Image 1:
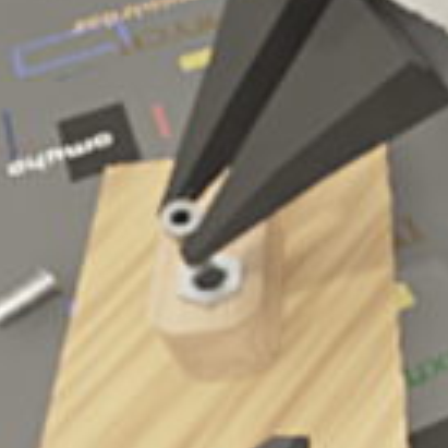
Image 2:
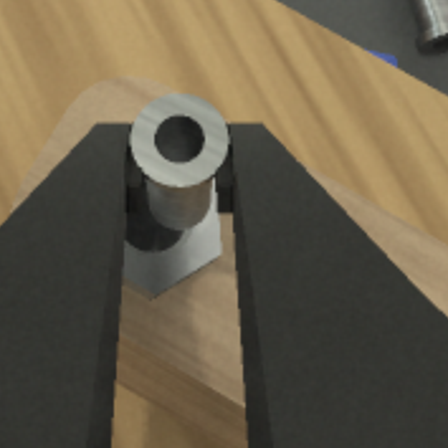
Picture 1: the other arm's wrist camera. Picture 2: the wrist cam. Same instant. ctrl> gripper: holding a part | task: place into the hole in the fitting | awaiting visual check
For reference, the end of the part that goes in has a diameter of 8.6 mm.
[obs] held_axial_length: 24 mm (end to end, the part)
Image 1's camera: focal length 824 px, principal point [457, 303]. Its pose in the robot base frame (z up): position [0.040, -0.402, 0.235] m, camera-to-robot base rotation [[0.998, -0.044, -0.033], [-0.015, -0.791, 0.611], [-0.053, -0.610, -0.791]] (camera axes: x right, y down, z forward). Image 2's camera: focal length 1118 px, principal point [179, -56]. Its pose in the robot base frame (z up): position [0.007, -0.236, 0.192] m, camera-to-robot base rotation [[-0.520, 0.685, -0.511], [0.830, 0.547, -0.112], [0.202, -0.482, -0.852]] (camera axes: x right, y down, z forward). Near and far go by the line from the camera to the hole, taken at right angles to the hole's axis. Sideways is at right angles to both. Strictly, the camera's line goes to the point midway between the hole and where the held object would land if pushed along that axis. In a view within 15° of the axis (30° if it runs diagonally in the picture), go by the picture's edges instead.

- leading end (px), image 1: [199, 259]
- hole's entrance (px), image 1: [209, 276]
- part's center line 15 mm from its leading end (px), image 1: [187, 233]
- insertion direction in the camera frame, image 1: [0.05, 0.61, 0.79]
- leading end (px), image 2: [179, 198]
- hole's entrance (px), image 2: [152, 214]
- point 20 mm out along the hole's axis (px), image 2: [181, 169]
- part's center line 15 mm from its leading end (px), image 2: [179, 162]
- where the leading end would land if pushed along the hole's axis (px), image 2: [170, 211]
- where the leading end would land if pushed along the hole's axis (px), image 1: [204, 272]

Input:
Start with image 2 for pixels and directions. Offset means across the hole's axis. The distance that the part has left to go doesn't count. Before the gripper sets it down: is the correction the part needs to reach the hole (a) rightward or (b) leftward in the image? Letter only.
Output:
b

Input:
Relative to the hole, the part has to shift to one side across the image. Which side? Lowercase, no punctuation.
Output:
left

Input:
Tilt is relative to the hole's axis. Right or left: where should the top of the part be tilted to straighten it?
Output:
right
